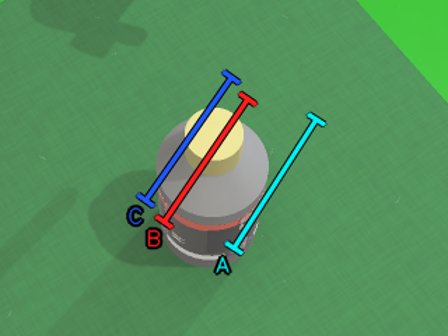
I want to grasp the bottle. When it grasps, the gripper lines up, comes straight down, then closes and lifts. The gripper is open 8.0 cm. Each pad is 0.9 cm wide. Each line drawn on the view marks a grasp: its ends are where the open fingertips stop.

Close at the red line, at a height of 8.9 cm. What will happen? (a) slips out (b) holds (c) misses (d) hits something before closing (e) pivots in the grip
b
